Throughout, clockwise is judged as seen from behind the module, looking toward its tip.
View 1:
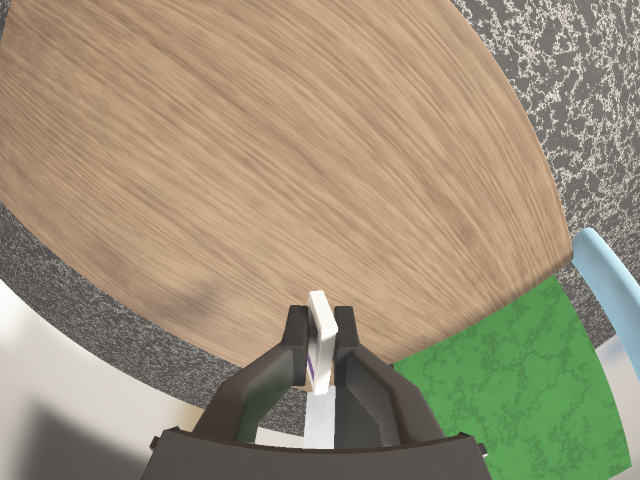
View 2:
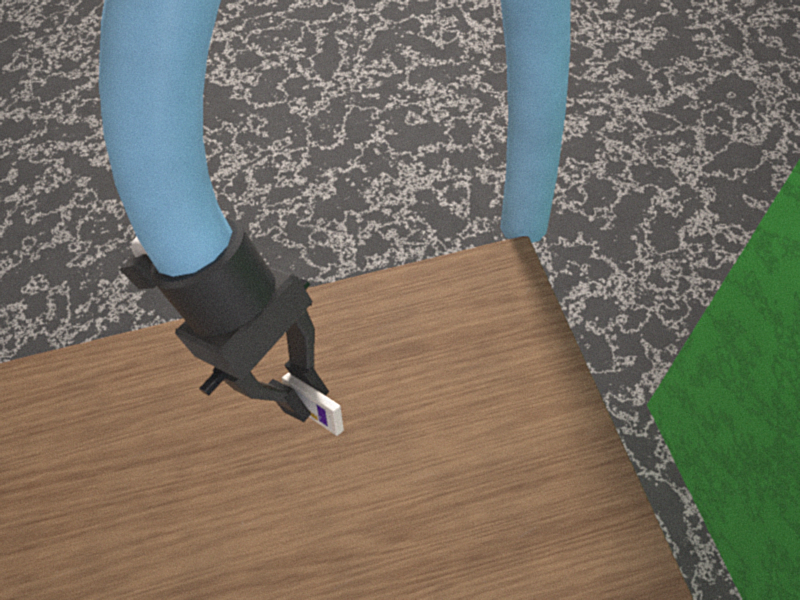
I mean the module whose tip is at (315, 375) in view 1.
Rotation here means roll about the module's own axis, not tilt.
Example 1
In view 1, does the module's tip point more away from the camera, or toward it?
Away

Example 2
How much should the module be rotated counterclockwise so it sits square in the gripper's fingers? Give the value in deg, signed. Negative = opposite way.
-15
